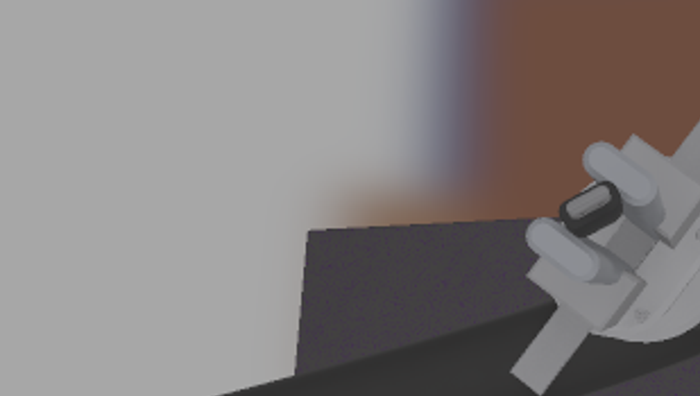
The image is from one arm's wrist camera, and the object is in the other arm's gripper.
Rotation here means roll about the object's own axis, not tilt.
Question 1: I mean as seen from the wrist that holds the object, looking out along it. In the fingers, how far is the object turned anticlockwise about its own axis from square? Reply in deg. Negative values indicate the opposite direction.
24.8
